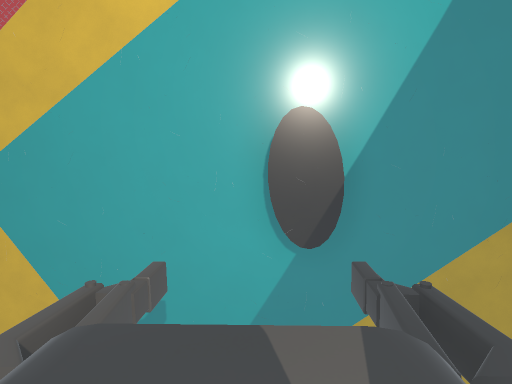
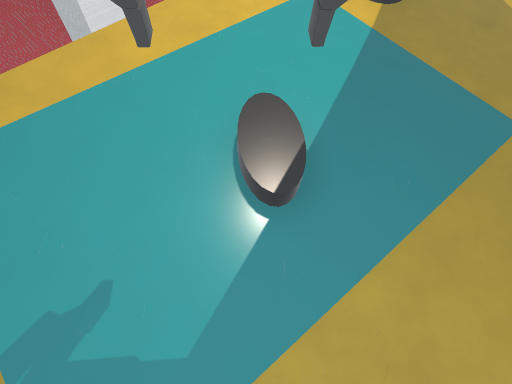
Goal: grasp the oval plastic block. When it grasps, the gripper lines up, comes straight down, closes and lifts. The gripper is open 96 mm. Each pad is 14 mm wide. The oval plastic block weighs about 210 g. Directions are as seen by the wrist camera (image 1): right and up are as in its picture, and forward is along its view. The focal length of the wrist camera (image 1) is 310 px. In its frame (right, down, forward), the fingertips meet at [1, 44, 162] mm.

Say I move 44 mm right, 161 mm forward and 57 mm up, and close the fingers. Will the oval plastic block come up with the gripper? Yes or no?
Yes
